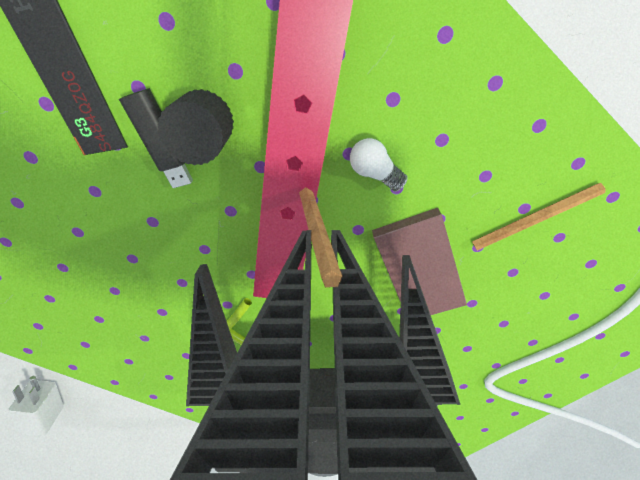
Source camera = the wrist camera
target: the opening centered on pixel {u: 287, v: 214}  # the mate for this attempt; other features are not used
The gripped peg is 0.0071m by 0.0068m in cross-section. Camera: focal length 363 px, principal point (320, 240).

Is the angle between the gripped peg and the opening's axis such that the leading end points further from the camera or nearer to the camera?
further
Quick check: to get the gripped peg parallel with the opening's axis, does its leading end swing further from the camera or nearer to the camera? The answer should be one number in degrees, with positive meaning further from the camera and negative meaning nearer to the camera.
-6
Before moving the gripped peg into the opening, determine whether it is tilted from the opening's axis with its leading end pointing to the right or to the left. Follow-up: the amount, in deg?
left, 8°
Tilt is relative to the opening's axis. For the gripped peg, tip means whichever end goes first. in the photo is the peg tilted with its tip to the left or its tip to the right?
left
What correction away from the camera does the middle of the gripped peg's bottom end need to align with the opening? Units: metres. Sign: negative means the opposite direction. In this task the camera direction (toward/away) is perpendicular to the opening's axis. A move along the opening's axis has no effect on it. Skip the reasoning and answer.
0.0156
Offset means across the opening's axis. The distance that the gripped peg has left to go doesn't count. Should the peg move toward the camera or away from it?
away
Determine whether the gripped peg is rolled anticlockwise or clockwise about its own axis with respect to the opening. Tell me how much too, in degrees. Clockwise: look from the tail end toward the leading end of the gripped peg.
anticlockwise, 10°
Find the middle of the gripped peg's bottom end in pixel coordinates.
(305, 193)
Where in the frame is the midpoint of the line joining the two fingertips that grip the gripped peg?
(321, 237)
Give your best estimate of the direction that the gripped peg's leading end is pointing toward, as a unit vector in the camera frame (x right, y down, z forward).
[-0.14, -0.48, 0.87]
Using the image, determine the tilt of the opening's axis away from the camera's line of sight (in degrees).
30°
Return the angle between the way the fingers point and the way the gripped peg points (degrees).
18°
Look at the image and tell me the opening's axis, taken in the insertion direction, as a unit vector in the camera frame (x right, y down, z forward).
[0.01, -0.56, 0.83]
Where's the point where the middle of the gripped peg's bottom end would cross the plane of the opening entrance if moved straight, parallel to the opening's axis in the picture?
(306, 190)
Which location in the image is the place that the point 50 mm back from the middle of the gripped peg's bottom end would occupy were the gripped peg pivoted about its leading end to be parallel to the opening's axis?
(301, 249)
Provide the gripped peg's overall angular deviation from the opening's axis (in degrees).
10°
